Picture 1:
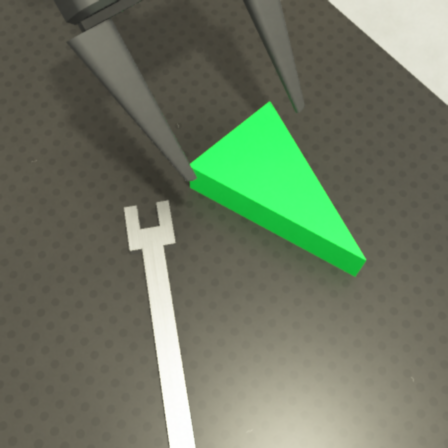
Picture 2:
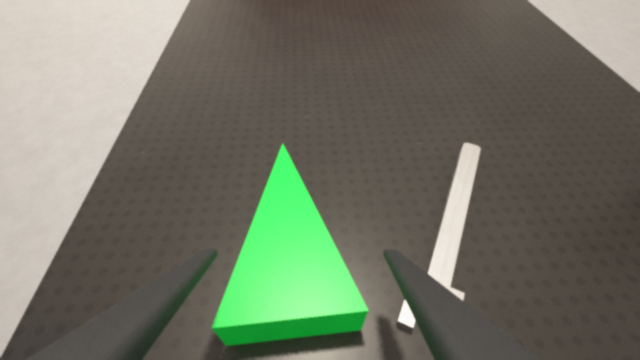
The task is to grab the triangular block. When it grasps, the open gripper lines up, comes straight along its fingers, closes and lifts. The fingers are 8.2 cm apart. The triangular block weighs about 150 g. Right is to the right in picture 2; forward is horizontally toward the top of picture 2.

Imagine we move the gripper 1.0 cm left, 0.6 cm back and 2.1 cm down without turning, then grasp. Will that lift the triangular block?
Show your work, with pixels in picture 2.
Open fingertips: (204, 281) and (358, 281)
Their height above the table: 3.5 cm
Way in: clear.
The fingers overlap it by 0.1 cm from their tips.
They meet a corner or a slope.
That's too steep for friction to hold.
Answer: No
